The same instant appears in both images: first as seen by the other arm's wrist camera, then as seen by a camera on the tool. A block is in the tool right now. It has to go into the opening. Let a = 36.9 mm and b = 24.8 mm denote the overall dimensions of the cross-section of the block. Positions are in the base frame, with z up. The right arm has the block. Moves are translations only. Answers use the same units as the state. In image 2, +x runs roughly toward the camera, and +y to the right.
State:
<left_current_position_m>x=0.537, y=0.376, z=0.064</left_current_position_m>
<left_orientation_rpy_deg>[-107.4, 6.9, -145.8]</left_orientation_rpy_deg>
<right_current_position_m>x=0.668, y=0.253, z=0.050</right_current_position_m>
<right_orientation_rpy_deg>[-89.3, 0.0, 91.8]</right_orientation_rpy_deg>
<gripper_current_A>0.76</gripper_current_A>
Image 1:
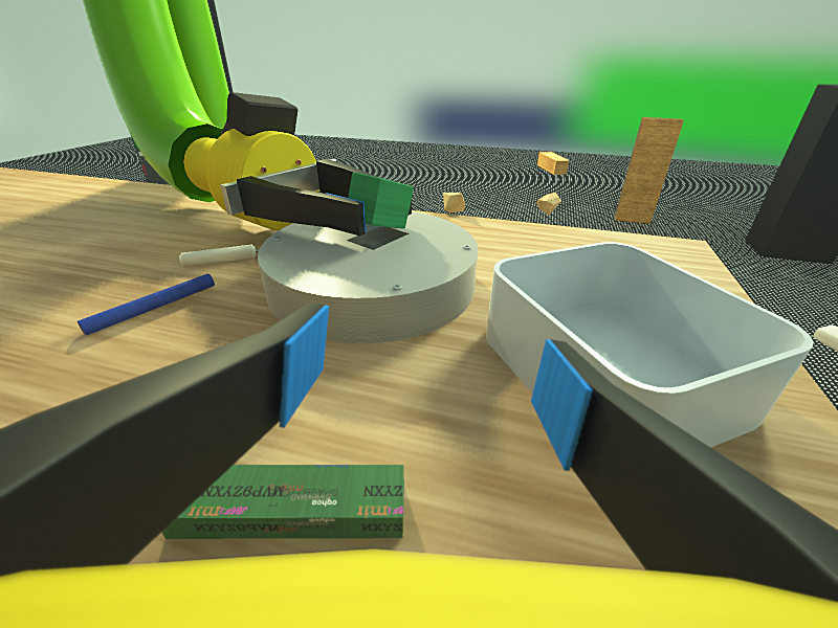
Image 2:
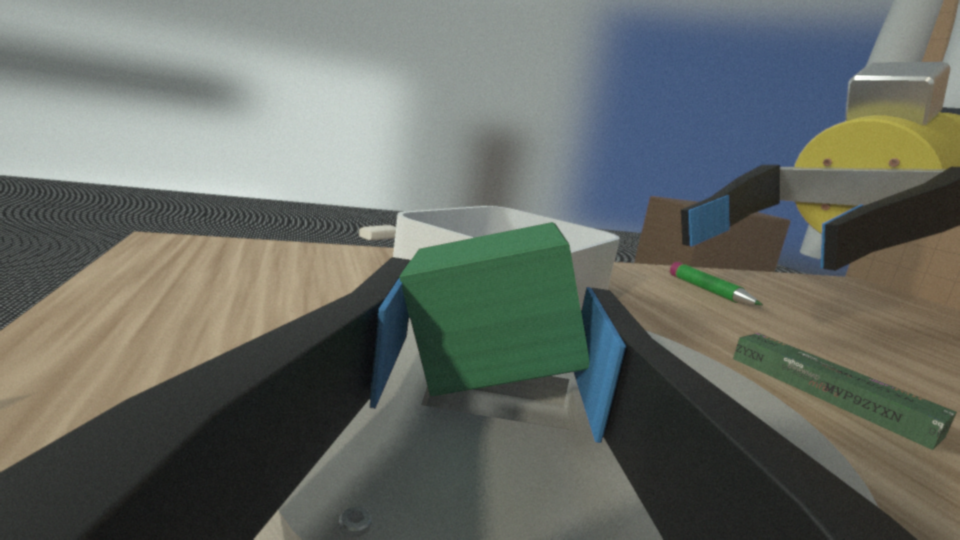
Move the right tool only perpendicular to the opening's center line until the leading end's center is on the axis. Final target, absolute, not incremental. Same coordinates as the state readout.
x=0.666, y=0.253, z=0.050
